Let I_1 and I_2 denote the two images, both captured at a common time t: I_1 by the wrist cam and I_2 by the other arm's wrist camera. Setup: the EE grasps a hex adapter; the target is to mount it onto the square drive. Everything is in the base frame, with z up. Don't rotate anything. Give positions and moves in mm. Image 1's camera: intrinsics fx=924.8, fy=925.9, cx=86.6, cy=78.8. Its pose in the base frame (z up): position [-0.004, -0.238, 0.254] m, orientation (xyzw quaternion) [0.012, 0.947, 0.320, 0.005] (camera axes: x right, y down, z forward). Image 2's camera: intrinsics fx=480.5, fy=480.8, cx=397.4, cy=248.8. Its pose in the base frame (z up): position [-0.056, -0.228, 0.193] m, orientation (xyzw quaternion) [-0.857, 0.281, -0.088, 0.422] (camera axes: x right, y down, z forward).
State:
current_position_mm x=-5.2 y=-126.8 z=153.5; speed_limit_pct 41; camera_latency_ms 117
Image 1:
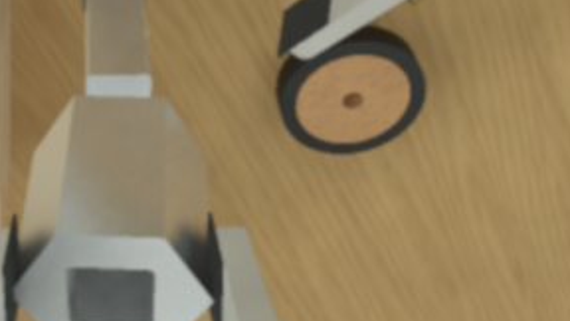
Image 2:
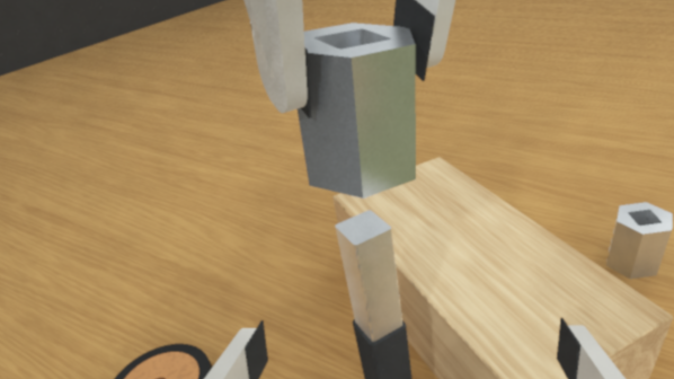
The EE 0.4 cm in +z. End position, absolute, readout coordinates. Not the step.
x=-5.2 y=-126.8 z=157.5

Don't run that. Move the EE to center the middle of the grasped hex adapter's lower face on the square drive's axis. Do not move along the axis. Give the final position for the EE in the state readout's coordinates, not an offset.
x=-5.5 y=-121.7 z=153.5

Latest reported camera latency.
117 ms
